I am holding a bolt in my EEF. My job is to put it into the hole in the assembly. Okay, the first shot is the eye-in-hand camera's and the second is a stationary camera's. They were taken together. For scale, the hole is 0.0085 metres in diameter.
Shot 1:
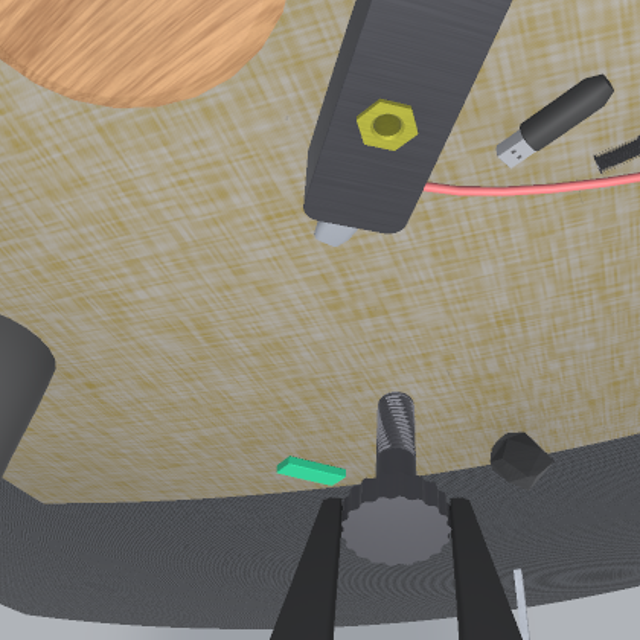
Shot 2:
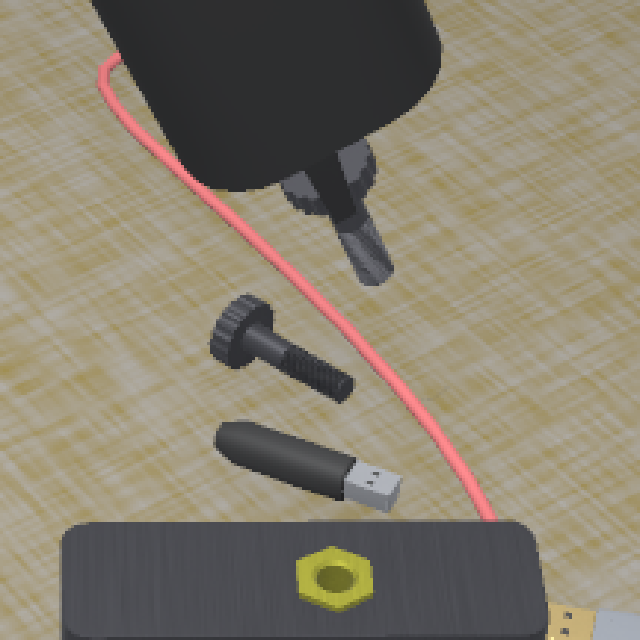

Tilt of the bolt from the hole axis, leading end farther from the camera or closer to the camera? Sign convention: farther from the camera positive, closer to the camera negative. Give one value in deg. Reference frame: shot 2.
12.3

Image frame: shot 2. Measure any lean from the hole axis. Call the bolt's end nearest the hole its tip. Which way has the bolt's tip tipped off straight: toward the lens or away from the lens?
Away from the lens, by 12.3°.

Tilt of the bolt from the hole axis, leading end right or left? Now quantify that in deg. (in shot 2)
19.6° right

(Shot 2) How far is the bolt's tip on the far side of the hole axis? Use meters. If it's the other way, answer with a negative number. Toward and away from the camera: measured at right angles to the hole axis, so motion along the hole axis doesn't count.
0.0006
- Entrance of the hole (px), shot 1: x=387, y=127
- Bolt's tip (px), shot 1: x=396, y=404
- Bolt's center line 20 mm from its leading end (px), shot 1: x=396, y=468
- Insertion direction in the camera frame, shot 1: [-0.04, -0.69, 0.73]
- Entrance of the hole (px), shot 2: x=335, y=576
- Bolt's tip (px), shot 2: x=376, y=272
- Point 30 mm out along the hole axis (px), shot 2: x=343, y=481
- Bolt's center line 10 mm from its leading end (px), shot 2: x=362, y=242
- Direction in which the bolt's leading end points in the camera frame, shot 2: [0.38, 0.58, 0.72]
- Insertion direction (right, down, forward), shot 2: [0.02, 0.74, 0.67]
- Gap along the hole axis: 0.0904 m
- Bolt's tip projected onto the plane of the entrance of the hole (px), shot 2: x=348, y=575
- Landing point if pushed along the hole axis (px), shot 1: x=385, y=135
